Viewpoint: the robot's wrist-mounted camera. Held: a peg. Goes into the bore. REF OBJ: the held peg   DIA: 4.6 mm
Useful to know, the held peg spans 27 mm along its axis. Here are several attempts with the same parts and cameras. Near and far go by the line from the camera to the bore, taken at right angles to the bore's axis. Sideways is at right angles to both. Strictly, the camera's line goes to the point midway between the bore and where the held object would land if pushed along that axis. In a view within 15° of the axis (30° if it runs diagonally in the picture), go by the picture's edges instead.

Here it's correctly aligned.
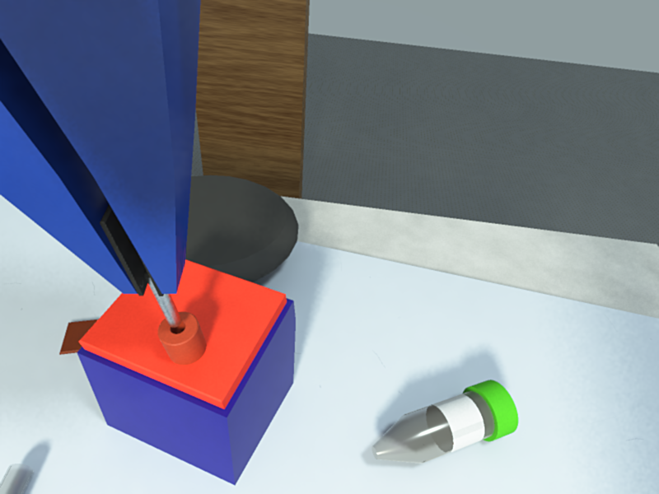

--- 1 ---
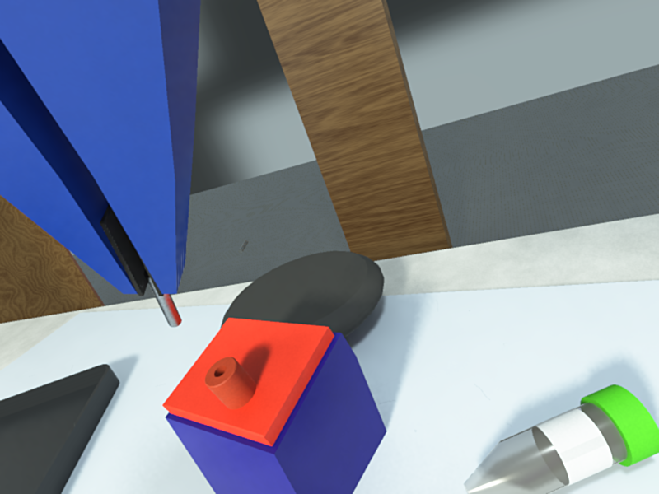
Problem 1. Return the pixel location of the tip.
(175, 321)
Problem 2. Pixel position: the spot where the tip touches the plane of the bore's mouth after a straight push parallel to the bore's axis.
(220, 371)
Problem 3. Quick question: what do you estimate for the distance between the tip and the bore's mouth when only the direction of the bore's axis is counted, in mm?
28 mm

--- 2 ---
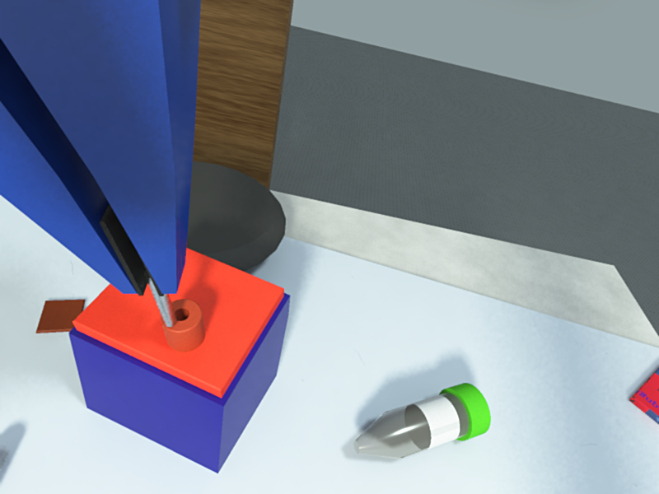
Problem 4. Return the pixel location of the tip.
(170, 321)
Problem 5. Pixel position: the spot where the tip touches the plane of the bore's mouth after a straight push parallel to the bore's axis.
(171, 322)
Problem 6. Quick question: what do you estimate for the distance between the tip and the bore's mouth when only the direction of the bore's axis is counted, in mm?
1 mm

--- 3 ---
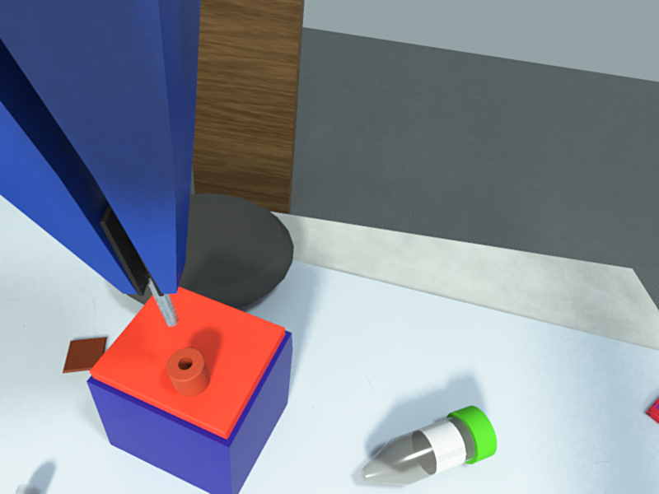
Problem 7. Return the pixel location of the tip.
(172, 320)
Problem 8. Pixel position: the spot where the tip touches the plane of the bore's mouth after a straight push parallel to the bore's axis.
(185, 352)
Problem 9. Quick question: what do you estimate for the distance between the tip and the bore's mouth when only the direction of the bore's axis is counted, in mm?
23 mm

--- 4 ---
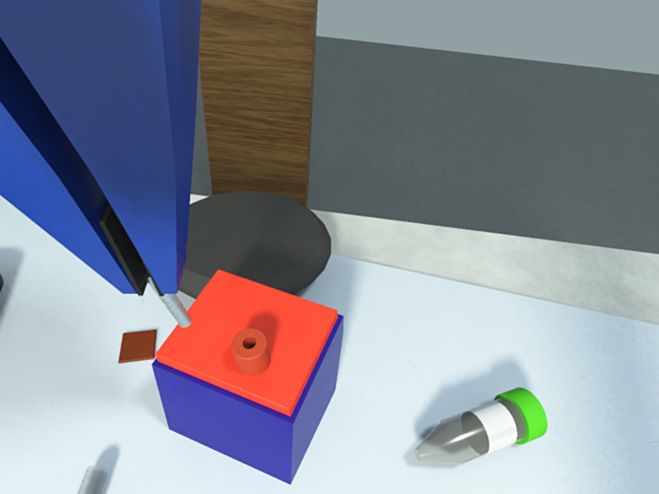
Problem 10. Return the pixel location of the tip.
(185, 321)
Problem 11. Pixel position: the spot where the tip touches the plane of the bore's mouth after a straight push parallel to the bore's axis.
(200, 355)
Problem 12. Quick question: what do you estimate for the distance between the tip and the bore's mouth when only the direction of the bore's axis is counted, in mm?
24 mm

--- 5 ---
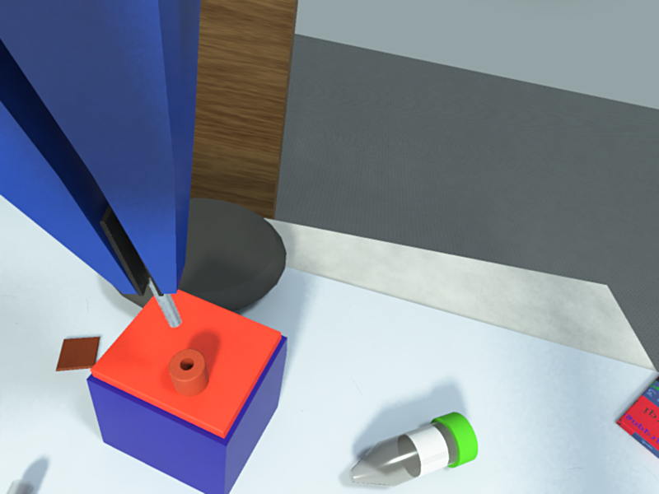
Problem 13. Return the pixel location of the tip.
(175, 321)
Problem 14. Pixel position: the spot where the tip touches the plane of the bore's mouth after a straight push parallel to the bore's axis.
(187, 361)
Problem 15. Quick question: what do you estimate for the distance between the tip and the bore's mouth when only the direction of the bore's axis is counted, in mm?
29 mm

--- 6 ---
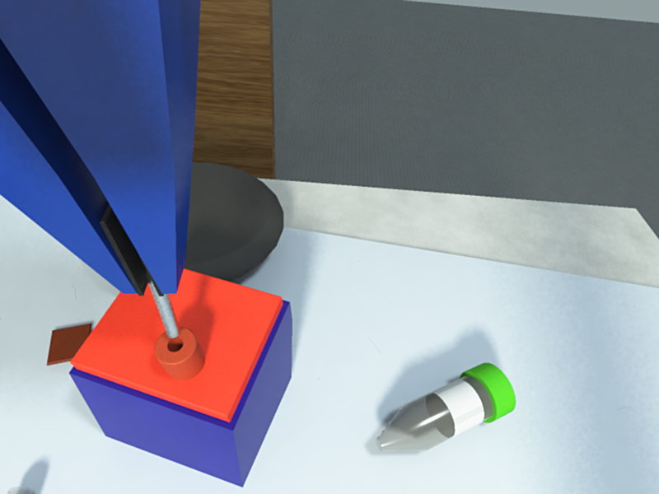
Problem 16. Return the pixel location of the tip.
(173, 333)
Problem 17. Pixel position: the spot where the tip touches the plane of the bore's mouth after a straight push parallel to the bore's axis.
(176, 336)
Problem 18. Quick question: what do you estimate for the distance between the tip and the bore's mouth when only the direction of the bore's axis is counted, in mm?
3 mm

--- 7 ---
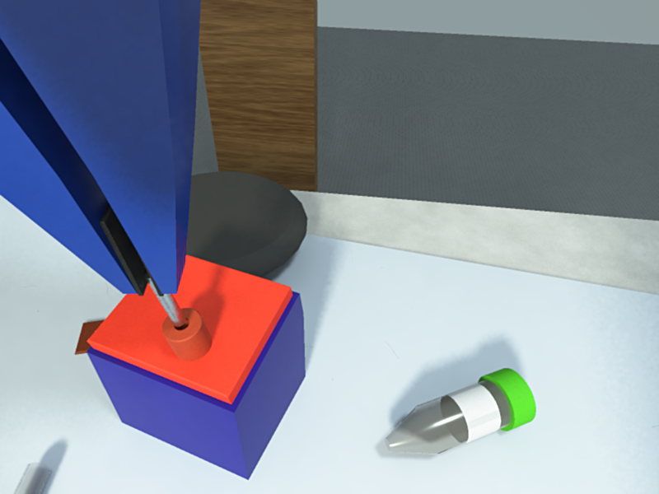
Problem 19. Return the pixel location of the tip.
(179, 320)
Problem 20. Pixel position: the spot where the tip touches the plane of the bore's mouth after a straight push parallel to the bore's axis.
(181, 324)
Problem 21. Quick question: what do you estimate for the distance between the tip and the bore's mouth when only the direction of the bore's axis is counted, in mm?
2 mm
